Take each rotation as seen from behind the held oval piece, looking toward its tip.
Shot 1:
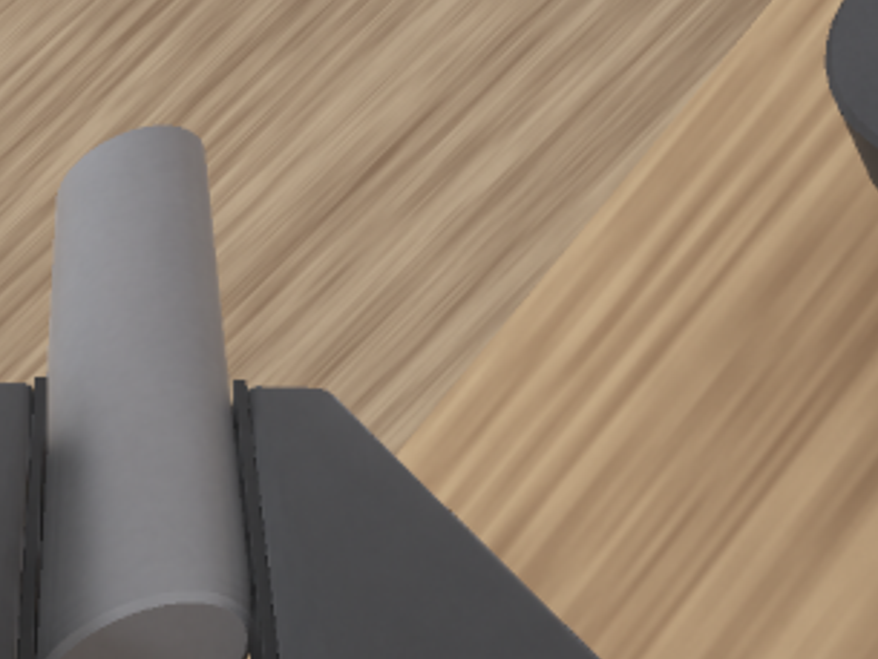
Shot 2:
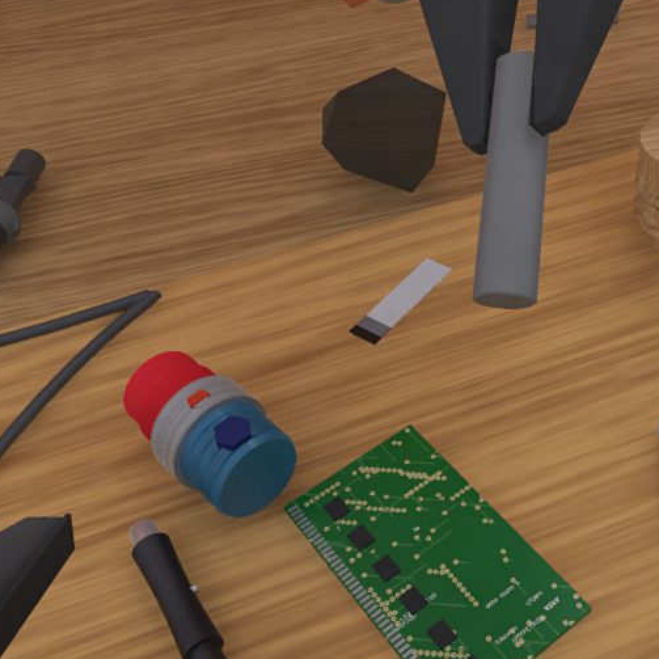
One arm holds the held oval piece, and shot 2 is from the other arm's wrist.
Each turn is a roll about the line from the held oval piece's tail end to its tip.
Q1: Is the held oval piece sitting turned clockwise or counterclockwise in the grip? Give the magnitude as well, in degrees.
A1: Counterclockwise, 32°
